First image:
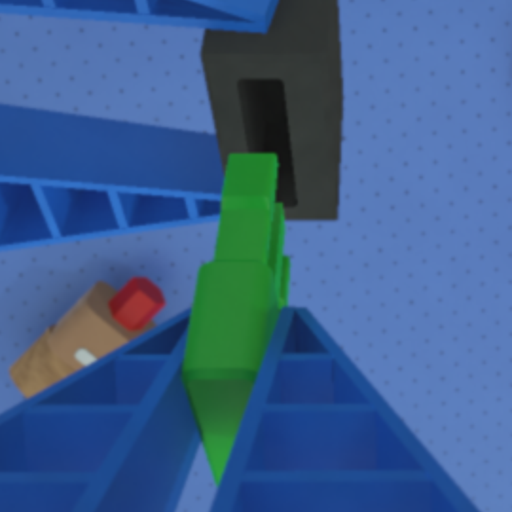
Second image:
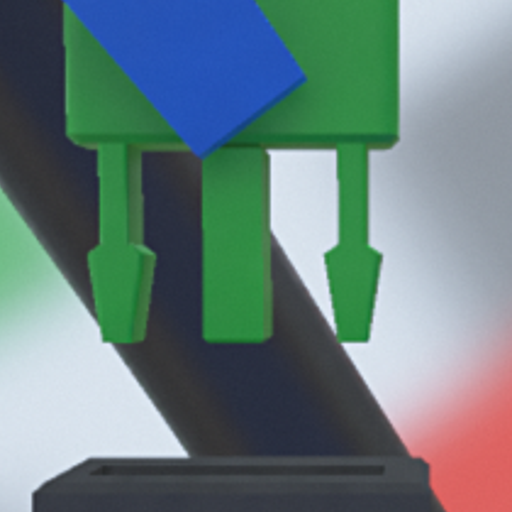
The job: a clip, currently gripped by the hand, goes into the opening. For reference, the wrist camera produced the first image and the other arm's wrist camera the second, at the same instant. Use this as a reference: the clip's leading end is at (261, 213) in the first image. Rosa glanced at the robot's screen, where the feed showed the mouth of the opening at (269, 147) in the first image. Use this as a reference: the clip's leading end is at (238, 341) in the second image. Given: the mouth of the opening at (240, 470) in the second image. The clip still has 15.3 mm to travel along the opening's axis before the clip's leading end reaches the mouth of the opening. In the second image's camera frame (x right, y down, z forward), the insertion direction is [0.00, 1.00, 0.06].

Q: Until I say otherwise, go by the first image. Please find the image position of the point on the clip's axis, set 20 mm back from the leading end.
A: (250, 313)
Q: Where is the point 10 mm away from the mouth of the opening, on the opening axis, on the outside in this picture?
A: (264, 189)
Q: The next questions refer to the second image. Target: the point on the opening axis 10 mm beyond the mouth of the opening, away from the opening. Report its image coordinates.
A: (239, 386)
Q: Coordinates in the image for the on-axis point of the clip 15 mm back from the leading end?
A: (237, 213)
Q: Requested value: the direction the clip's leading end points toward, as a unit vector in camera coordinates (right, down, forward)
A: [0.00, 1.00, 0.06]
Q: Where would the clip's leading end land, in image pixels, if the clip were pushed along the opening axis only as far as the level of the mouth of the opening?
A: (240, 470)
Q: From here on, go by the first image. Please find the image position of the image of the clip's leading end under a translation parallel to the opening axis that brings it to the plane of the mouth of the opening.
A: (269, 147)
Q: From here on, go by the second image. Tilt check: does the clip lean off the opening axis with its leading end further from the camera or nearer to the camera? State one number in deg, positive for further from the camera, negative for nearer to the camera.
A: 0
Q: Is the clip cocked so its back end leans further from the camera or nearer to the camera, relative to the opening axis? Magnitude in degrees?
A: 0 degrees
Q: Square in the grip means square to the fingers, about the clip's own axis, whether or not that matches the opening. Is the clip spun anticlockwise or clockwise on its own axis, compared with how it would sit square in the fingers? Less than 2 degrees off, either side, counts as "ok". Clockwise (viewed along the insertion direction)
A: ok
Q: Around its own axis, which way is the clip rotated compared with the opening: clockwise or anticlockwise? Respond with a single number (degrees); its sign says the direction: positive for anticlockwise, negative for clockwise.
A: 0
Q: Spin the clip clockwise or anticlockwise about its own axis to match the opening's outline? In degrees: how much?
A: 0 degrees
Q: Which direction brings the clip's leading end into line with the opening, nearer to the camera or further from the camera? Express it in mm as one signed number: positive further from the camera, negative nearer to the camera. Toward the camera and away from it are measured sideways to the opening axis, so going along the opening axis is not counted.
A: 0
